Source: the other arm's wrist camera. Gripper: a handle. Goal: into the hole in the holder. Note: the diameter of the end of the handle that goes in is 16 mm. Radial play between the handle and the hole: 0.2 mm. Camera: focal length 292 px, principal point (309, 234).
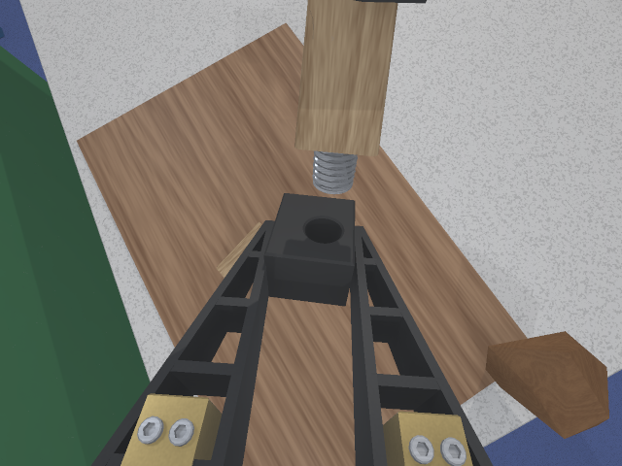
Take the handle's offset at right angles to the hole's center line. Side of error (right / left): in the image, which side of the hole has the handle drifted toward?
Right
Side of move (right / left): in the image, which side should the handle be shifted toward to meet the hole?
Left
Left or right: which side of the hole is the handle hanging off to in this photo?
right
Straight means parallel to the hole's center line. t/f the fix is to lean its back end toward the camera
false
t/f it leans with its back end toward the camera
true
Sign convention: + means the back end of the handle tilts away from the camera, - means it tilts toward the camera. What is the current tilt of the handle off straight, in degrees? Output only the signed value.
-2
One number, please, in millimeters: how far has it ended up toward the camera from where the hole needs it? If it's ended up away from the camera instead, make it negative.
-1.4 mm
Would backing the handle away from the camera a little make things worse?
Yes
